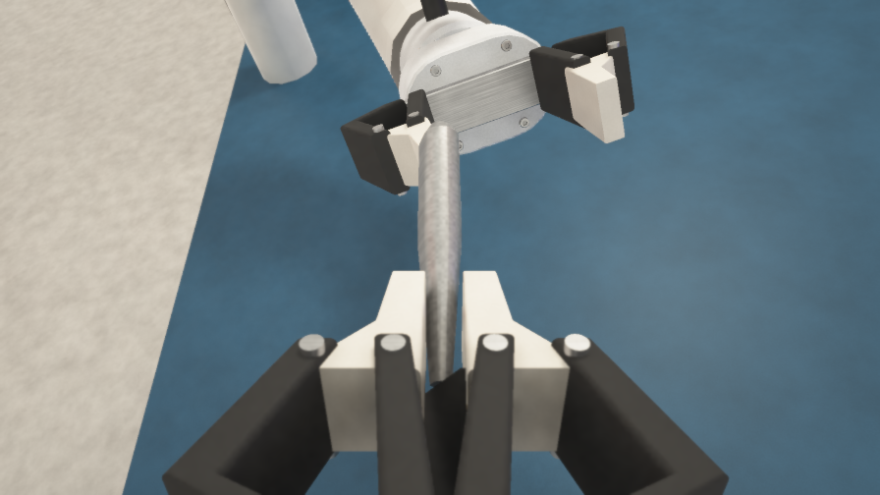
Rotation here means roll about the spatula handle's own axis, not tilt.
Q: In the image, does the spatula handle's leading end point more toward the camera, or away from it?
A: Away
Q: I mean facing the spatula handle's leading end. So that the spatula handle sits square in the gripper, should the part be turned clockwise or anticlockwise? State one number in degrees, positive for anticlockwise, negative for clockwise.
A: -19
